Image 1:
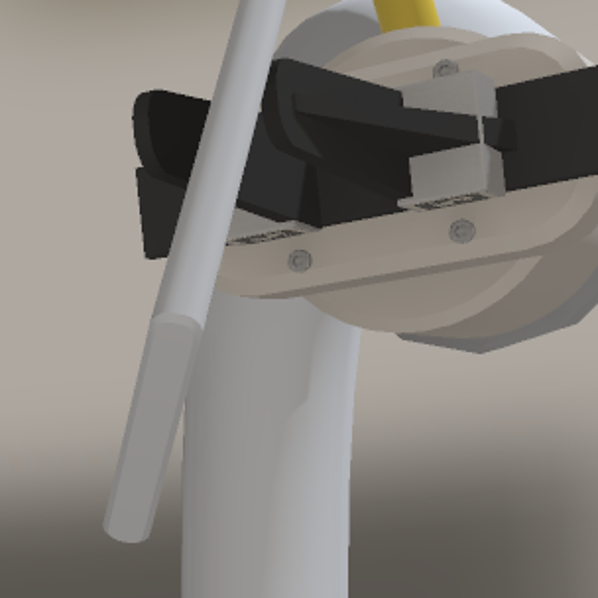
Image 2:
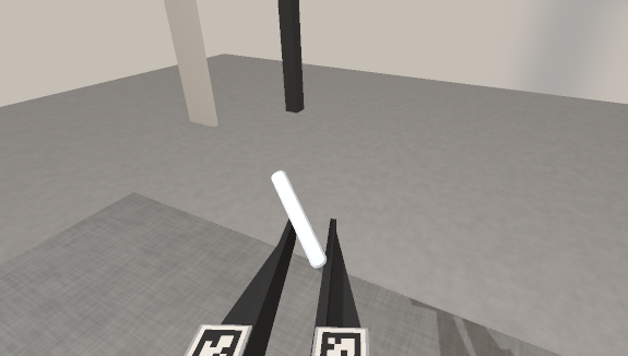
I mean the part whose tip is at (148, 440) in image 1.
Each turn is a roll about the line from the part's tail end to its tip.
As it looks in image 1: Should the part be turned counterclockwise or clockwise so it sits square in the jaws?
counterclockwise

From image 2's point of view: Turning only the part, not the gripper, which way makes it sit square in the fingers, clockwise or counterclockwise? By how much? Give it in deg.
clockwise, 29 deg

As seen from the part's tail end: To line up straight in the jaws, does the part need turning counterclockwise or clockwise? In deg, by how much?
clockwise, 29 deg

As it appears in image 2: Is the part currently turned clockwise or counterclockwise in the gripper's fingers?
counterclockwise
